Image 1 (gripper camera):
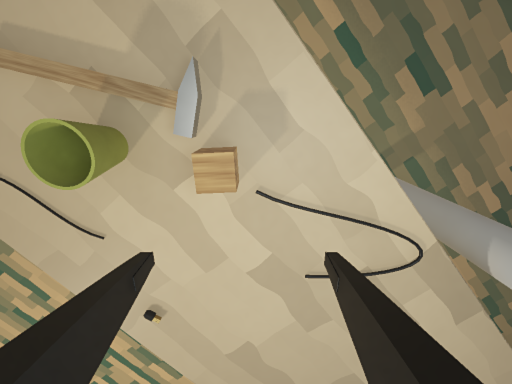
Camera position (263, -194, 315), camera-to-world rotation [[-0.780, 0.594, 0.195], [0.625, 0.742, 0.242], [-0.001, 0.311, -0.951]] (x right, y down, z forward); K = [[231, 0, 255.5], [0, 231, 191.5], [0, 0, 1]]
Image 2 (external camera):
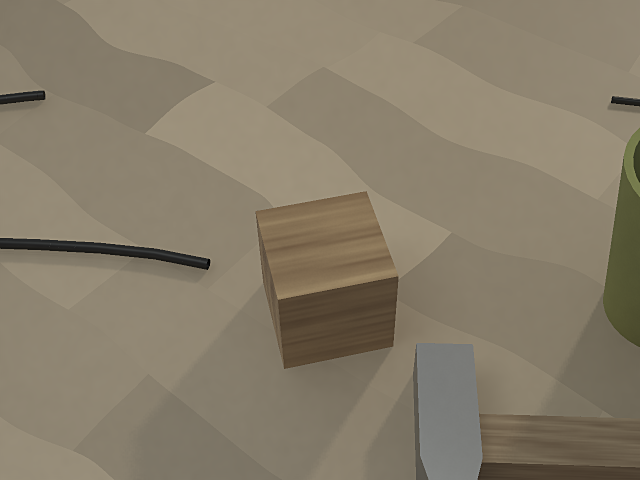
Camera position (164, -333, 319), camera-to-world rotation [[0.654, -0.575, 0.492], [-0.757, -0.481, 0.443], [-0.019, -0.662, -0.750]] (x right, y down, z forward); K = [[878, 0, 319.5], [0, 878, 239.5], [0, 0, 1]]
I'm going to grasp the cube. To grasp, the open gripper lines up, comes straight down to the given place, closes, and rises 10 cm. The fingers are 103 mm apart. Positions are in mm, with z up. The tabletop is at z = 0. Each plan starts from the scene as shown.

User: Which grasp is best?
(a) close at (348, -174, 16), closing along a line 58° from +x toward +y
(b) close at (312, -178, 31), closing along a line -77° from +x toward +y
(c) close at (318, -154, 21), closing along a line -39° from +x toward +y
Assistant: (a)

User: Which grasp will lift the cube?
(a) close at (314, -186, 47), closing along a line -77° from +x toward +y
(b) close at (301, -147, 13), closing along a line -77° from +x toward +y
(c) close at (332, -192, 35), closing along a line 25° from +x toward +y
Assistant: (c)

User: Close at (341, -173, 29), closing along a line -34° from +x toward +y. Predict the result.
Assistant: It's held firmly, and lifts cleanly.

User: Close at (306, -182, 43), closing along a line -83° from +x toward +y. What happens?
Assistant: It slips out as the fingers close.

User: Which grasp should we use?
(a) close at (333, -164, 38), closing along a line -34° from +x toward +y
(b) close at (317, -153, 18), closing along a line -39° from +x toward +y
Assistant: (a)

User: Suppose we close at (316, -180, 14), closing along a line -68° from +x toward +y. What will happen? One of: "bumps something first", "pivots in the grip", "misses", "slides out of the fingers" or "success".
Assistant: bumps something first
